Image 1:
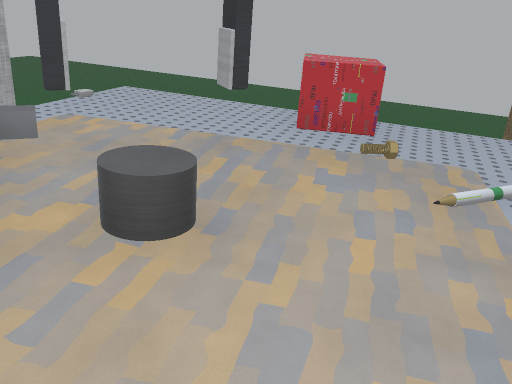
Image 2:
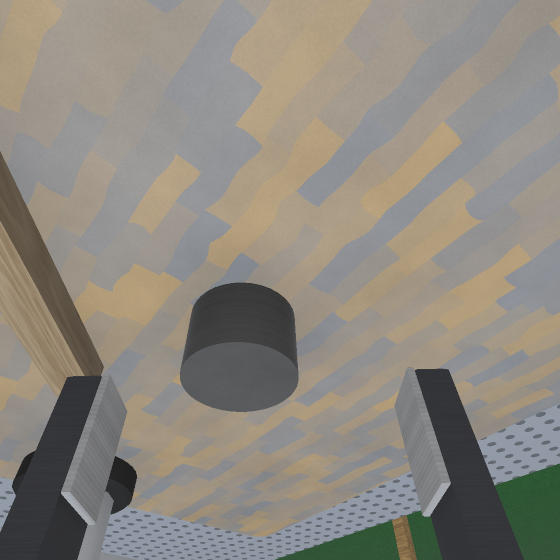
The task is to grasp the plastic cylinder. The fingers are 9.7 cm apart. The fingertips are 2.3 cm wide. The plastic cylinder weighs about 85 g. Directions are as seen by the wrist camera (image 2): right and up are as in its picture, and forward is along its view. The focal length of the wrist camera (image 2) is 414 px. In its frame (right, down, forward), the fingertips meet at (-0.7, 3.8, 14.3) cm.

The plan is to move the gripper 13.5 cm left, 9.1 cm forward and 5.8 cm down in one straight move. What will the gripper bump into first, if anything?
Nothing

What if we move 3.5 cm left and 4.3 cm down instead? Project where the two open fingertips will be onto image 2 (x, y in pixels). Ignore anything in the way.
(17, 518) and (298, 511)

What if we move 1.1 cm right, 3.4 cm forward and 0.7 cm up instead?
(175, 354) and (402, 349)
